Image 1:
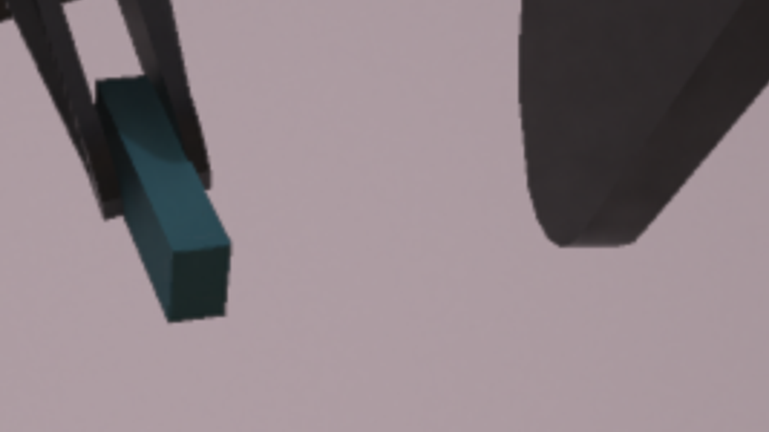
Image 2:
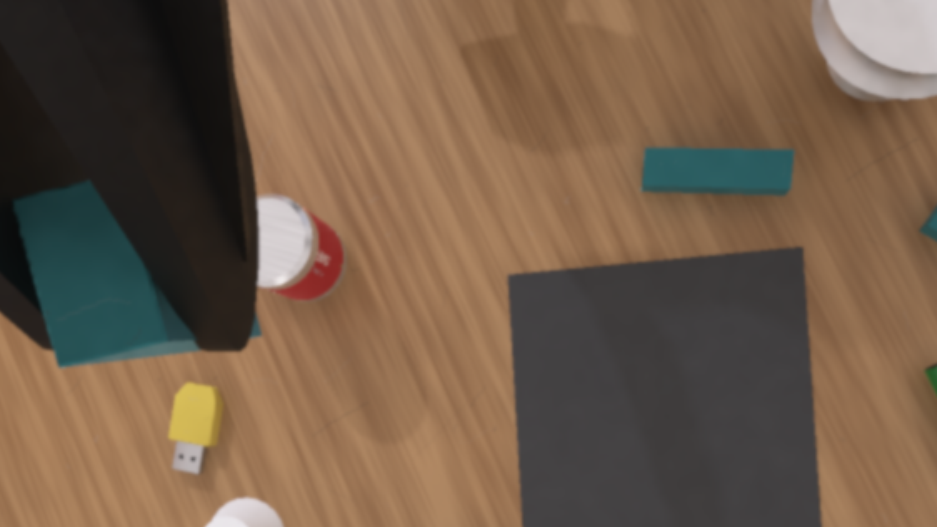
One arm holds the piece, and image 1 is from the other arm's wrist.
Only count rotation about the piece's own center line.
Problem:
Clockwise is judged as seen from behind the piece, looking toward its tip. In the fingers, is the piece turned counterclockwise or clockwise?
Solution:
Counterclockwise
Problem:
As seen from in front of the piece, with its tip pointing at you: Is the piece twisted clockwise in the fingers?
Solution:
Yes
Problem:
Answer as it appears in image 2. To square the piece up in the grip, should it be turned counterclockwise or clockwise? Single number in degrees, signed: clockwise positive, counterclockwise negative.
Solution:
13.5
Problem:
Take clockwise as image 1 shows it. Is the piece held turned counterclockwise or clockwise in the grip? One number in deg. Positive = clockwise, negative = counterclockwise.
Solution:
13.5
